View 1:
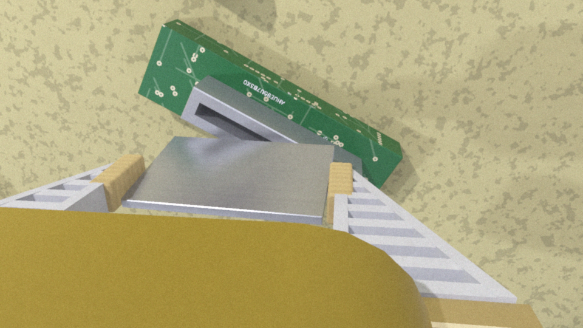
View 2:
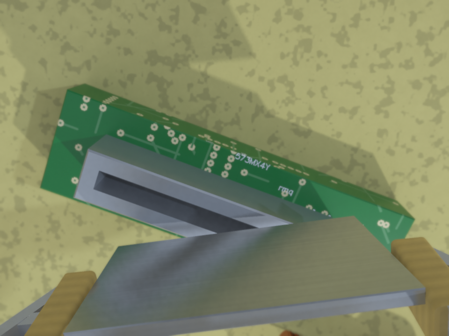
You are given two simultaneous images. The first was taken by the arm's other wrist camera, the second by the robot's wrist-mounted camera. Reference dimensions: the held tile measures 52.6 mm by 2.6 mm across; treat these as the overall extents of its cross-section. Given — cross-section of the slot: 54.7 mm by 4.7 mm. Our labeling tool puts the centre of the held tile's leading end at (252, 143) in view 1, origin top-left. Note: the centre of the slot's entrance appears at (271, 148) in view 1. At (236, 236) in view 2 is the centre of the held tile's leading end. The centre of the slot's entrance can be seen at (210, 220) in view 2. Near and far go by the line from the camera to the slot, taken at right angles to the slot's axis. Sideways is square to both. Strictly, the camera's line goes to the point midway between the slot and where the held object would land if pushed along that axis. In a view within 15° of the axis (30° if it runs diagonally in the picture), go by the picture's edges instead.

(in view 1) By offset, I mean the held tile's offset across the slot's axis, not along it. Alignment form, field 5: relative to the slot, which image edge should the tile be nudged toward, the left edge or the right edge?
Right edge

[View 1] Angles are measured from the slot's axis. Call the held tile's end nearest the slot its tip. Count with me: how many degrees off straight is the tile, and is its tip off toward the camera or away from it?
6 degrees, toward the camera.

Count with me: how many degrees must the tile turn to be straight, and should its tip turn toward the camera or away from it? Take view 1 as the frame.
6 degrees, away from the camera.

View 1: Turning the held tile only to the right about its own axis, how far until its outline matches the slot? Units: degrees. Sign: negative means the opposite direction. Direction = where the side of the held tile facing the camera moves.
+28

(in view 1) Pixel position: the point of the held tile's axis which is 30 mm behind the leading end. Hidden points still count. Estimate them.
(224, 198)

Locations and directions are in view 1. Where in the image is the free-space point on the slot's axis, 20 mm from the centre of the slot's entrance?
(259, 176)

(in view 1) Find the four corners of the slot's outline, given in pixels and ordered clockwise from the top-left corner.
(199, 102), (346, 181), (339, 192), (194, 114)

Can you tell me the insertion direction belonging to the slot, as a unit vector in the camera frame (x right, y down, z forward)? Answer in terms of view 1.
[0.13, -0.43, 0.89]

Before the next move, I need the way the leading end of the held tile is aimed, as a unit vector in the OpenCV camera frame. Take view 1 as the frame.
[0.17, -0.52, 0.84]

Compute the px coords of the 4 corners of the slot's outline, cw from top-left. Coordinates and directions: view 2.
(99, 170), (324, 251), (316, 268), (93, 189)

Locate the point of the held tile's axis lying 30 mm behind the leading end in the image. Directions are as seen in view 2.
(242, 300)

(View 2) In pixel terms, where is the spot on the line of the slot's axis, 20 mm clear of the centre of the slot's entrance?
(205, 263)

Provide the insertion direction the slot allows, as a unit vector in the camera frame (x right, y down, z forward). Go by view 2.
[0.02, -0.29, 0.96]

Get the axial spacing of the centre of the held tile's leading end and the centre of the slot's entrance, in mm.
3 mm

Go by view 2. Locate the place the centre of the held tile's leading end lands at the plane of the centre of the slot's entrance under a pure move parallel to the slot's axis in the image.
(236, 229)

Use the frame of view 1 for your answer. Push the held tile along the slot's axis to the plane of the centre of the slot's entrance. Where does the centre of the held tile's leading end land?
(254, 139)

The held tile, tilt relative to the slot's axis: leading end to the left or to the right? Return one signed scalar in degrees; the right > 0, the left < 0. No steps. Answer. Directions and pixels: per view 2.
-1

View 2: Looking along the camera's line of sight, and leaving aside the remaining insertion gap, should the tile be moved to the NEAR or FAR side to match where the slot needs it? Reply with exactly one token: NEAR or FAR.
NEAR

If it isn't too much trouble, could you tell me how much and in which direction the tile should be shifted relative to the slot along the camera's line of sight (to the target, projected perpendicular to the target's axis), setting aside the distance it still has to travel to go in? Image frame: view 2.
2 mm toward the camera
